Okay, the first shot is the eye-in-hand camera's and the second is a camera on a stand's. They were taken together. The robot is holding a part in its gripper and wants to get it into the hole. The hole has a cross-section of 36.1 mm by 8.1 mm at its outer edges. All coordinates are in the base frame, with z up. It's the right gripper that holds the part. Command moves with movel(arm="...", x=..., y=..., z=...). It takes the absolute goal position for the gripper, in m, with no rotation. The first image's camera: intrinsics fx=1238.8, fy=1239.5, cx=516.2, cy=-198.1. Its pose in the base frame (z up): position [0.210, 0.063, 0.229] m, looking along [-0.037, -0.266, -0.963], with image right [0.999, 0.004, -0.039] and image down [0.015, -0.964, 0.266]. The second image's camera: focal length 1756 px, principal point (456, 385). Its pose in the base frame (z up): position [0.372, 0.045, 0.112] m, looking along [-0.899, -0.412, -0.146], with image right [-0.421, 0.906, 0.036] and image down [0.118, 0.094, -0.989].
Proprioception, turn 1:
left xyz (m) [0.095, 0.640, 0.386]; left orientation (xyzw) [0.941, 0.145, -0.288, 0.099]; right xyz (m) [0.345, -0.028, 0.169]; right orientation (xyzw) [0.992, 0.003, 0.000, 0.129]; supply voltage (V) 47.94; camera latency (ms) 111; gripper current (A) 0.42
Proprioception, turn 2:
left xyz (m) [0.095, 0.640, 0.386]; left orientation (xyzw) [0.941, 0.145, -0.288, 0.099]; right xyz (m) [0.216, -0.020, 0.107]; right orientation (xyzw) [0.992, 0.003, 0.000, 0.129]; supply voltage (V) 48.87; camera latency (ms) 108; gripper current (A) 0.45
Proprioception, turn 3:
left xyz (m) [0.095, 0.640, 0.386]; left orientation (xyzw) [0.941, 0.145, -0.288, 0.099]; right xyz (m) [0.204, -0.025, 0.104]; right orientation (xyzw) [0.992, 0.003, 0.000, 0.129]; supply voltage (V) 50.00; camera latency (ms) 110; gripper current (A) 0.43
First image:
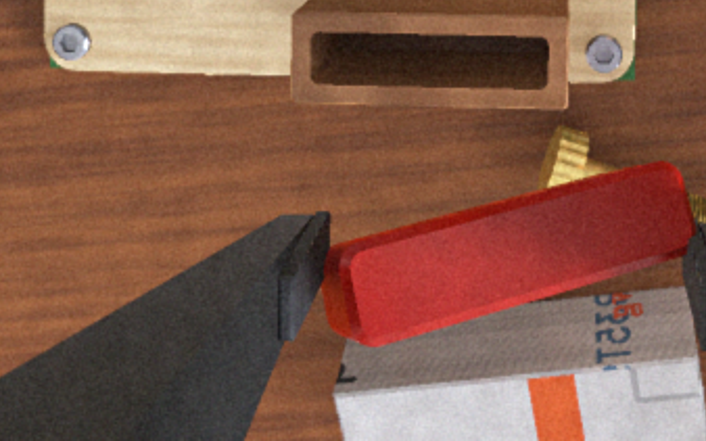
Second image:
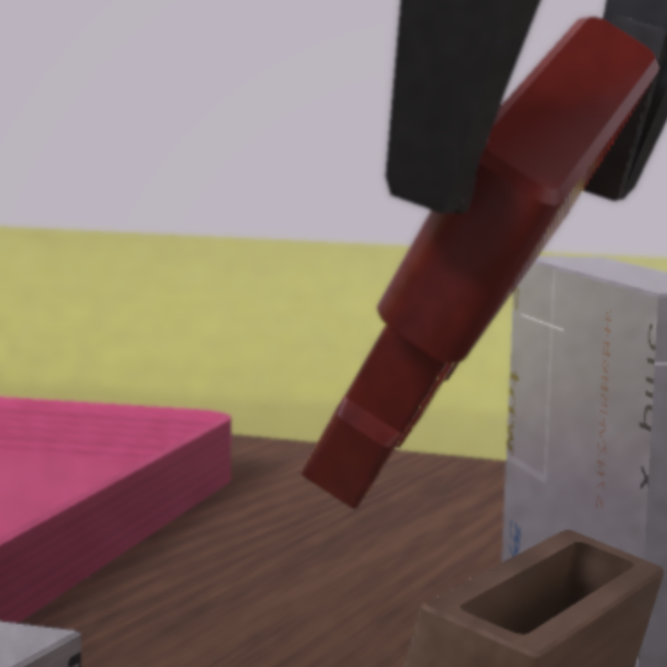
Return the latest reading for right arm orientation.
[0.992, 0.003, 0.000, 0.129]
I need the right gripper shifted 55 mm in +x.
movel(arm="right", x=0.259, y=-0.025, z=0.104)
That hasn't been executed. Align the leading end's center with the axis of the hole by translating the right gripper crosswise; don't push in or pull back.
movel(arm="right", x=0.201, y=-0.001, z=0.098)
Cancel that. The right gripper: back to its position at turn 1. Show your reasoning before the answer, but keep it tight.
Now at [0.204, -0.025, 0.104]
Move by [0.141, -0.003, 0.065]
x: 0.204 + 0.141 = 0.345
y: -0.025 - 0.003 = -0.028
z: 0.104 + 0.065 = 0.169
Final answer: movel(arm="right", x=0.345, y=-0.028, z=0.169)
